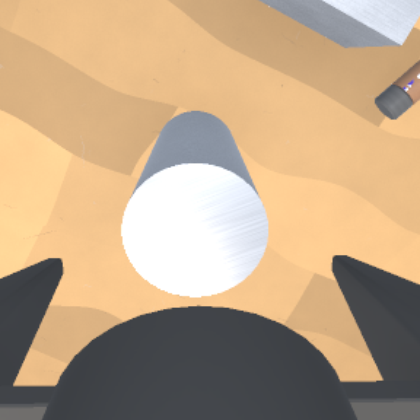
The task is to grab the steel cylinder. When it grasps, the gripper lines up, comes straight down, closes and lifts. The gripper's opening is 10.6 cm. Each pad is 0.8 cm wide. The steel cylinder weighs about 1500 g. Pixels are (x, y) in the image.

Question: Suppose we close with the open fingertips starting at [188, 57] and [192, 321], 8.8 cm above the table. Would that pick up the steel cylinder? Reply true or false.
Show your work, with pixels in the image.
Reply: Way in: clear.
The fingers overlap it by 2.6 cm from their tips.
Width at the pads: 4.6 cm
Once gripped, the pads press on it head-on.
Weight: about 1500 g
Center of mass: [195, 179], 0.2 cm horizontally from the middle of where it's gripped
The pads can hold that.
Answer: true
